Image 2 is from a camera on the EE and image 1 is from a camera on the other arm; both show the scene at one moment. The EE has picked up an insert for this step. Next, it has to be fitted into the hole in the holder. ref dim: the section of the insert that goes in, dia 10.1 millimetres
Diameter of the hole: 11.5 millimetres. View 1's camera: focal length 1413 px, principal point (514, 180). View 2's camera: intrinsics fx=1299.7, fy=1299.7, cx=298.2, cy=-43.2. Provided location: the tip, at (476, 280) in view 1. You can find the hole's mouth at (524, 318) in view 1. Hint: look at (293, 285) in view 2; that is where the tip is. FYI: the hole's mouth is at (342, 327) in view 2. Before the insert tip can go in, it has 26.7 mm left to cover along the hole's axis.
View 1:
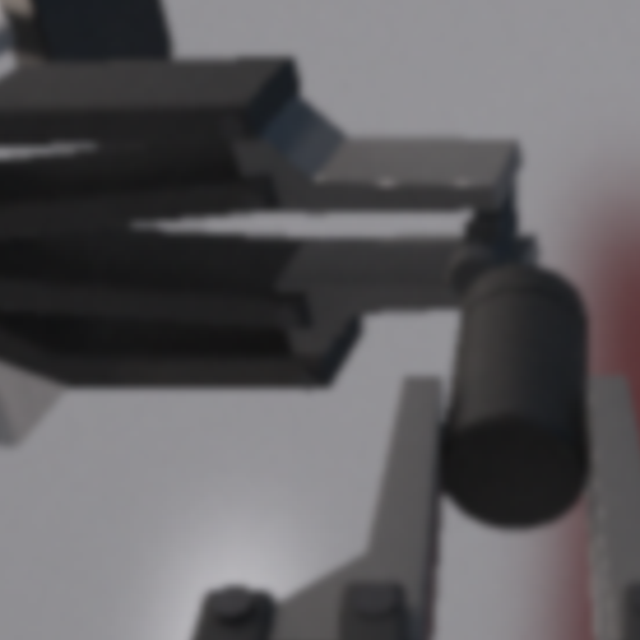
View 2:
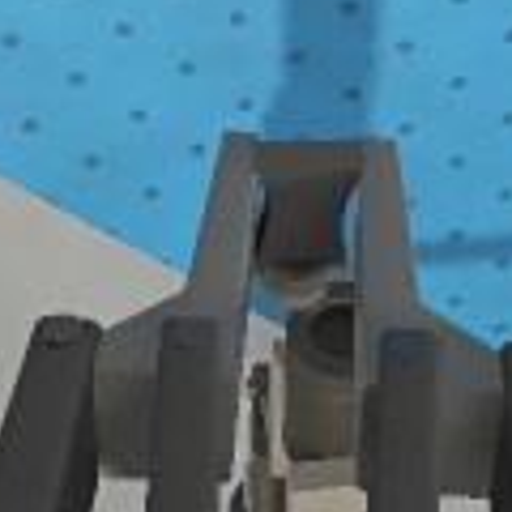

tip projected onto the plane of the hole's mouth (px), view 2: (289, 381)
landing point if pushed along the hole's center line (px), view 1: (463, 371)
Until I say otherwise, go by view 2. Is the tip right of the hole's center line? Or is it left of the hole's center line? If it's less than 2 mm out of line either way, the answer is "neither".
left
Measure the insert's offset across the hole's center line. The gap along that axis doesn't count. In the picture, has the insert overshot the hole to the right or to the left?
It has overshot to the left.
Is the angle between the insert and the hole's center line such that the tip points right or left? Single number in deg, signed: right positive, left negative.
-3
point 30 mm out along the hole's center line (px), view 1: (531, 220)
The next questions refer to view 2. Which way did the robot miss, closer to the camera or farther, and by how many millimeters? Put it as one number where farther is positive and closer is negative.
-11 mm
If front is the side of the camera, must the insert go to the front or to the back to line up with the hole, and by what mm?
To the back, 11 mm.
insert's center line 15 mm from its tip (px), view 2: (302, 214)
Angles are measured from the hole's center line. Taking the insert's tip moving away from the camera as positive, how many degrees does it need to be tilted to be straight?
7°
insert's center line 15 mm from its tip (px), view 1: (490, 231)
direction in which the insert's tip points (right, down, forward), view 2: [-0.09, 0.83, 0.55]
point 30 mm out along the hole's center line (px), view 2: (351, 217)
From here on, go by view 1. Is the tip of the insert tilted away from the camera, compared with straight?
Yes
